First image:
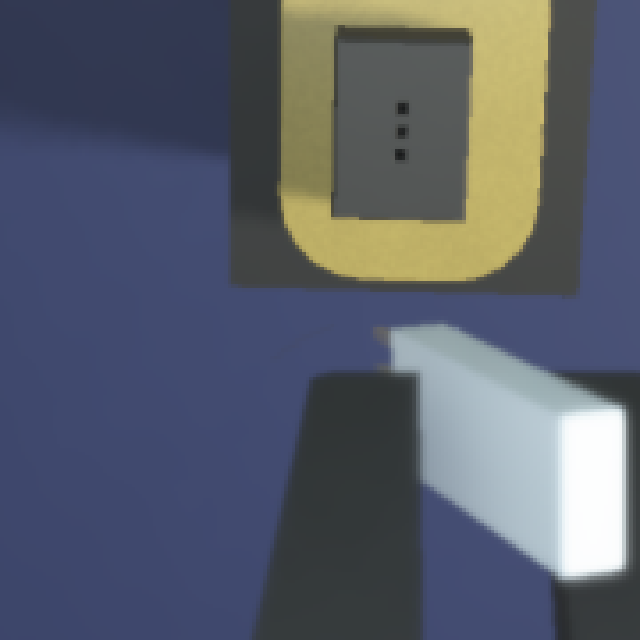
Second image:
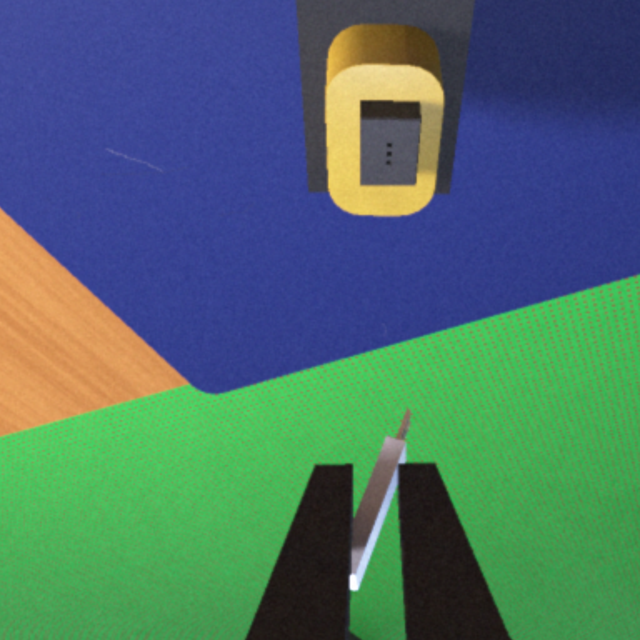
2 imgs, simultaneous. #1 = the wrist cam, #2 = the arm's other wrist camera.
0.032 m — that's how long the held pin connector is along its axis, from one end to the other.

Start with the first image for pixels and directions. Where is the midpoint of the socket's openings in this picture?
[401, 132]

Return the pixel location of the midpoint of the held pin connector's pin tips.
[380, 370]

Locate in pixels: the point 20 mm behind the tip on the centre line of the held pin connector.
[502, 441]

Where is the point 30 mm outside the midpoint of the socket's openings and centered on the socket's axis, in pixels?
[402, 204]

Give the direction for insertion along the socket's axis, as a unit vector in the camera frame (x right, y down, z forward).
[0.00, -0.33, 0.94]

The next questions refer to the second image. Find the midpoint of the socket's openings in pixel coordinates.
[389, 154]

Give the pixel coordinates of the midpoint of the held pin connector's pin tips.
[408, 416]

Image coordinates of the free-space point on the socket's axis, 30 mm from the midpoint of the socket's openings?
[392, 236]

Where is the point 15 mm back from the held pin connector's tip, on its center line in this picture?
[380, 489]

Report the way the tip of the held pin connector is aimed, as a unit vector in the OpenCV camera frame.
[0.34, -0.81, 0.47]

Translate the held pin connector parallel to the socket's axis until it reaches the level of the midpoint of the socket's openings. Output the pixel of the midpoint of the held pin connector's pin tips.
[396, 157]

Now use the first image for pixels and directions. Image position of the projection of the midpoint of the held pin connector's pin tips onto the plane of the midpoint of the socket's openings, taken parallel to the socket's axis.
[384, 123]

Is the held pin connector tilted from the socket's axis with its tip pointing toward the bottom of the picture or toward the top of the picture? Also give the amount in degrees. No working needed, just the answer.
7° down

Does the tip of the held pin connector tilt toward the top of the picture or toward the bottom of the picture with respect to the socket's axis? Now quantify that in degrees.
7° down

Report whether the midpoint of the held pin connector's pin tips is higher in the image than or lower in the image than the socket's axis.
Higher

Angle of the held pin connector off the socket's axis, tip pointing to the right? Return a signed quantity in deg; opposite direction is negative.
-21

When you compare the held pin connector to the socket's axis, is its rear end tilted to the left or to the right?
Right

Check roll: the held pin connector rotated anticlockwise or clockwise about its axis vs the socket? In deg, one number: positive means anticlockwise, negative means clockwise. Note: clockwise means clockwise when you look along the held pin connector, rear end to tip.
2

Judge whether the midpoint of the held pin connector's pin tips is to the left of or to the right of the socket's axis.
Left

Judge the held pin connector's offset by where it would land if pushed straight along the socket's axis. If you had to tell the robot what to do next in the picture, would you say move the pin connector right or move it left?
I'd say move it right.
